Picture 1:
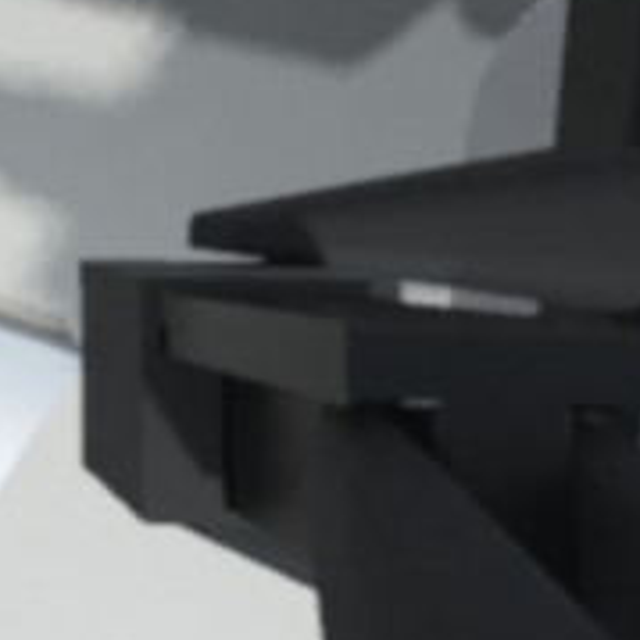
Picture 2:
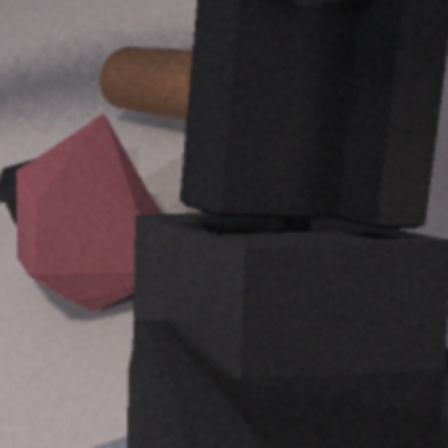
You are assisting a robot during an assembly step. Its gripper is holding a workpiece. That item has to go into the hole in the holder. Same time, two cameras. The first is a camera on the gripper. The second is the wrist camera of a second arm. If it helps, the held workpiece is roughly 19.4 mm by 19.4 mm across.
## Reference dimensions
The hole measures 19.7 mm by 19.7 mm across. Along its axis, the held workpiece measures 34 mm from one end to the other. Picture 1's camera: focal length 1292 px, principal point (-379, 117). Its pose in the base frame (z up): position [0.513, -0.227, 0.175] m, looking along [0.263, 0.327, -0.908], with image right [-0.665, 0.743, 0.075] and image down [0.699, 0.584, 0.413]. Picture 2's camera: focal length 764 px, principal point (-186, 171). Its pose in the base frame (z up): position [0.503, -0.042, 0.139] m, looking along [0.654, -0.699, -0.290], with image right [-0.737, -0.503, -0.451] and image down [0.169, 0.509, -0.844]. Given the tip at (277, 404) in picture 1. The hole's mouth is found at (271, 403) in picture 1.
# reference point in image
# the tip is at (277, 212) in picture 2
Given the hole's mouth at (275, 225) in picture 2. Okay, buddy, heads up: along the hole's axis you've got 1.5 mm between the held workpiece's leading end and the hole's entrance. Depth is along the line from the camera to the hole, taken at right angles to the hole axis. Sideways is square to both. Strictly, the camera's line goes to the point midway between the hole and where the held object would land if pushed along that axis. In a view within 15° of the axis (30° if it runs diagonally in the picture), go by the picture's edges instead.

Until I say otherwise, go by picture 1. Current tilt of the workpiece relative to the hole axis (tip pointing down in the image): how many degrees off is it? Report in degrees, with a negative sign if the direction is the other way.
3
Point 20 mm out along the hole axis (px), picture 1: (373, 450)
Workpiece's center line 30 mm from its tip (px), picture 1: (470, 466)
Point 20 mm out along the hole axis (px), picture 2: (282, 55)
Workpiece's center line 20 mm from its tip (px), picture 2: (294, 41)
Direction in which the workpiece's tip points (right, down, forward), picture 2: [-0.02, 0.99, 0.13]
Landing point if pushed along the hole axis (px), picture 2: (276, 225)
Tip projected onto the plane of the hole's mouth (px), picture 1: (270, 401)
